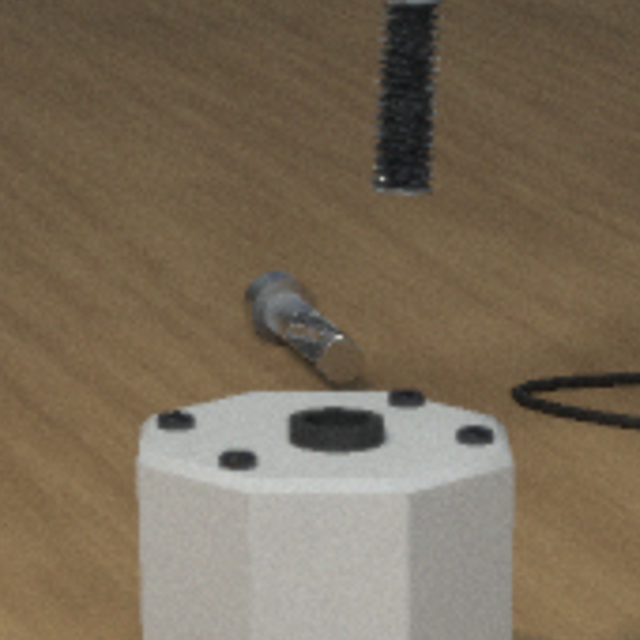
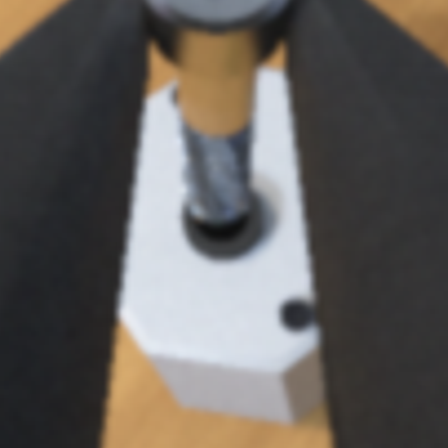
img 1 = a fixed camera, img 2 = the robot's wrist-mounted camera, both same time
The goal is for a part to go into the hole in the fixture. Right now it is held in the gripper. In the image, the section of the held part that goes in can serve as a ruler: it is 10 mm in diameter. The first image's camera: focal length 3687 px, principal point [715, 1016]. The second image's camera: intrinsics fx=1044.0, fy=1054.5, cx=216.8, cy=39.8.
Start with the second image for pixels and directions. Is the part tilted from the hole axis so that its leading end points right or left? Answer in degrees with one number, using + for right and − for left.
-6

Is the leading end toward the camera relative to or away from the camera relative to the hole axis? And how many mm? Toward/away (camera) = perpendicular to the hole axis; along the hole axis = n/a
toward, 10.6 mm

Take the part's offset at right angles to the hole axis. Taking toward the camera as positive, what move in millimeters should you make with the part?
-10.6 mm
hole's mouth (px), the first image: [336, 418]
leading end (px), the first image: [402, 191]
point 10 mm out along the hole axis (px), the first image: [336, 355]
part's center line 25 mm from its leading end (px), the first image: [410, 22]
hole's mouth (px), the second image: [221, 215]
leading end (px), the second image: [217, 191]
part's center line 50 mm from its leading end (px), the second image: [217, 4]
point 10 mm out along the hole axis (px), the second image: [215, 194]
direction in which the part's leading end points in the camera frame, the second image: [0.00, 0.51, 0.86]
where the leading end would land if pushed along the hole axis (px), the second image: [239, 269]
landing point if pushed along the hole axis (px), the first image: [402, 424]
